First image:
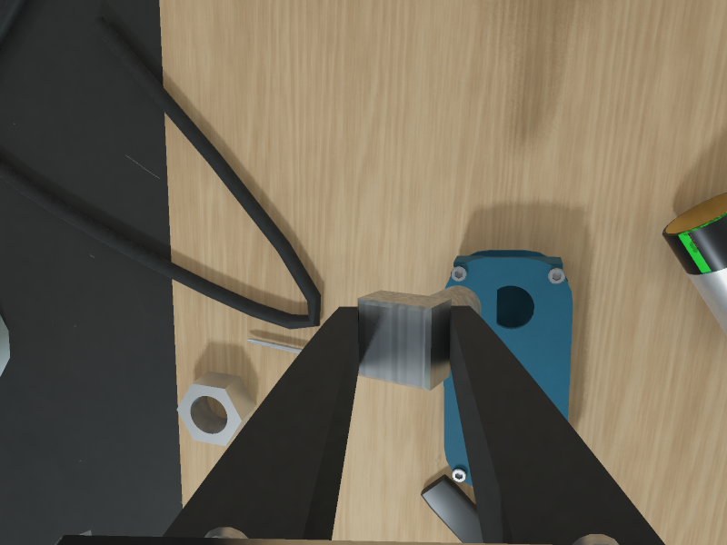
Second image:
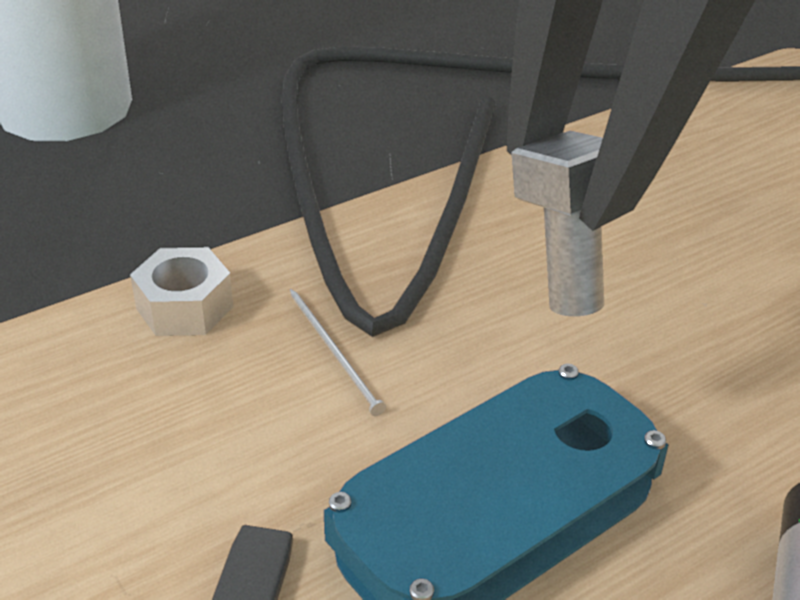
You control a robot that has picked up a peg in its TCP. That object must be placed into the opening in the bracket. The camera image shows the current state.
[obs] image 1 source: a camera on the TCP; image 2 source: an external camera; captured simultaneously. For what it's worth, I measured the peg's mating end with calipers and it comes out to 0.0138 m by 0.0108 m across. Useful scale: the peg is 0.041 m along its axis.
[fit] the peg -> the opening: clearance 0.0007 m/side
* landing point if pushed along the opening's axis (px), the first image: (467, 285)
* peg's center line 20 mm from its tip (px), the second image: (573, 230)
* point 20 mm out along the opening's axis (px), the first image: (510, 326)
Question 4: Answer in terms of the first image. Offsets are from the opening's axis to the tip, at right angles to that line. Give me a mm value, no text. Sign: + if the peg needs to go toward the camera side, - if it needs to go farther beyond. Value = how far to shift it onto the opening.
-4.9
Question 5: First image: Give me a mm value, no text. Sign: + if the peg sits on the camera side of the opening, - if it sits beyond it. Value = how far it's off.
4.9
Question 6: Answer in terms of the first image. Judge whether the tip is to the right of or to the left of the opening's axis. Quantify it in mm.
15.4 mm left
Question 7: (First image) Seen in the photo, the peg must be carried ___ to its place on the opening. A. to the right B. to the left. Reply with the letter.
A
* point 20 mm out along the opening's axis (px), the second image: (593, 371)
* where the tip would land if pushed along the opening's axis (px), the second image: (564, 385)
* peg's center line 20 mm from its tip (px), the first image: (430, 323)
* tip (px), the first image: (459, 308)
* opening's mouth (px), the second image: (583, 428)
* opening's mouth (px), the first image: (510, 307)
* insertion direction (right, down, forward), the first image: [0.26, -0.22, 0.94]
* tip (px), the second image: (576, 304)
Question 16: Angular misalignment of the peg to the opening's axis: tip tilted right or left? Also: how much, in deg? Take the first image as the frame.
17 deg right
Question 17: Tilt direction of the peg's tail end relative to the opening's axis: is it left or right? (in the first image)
left
